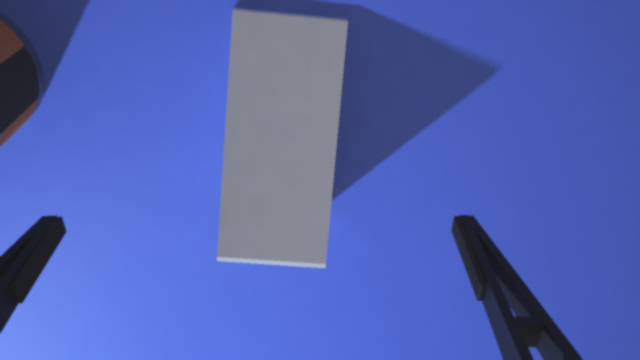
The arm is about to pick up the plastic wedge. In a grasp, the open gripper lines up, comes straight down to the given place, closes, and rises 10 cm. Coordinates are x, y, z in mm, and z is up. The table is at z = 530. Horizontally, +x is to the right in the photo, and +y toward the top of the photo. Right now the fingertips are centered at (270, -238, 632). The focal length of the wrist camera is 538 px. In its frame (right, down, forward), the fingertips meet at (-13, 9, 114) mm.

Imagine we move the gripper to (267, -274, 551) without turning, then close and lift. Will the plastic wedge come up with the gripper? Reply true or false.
true

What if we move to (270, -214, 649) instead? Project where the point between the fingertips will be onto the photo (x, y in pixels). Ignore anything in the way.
(243, 165)

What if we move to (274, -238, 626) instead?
(279, 207)

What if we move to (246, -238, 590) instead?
(185, 132)

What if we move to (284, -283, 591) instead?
(321, 258)

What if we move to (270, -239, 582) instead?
(272, 124)

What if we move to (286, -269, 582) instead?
(328, 207)
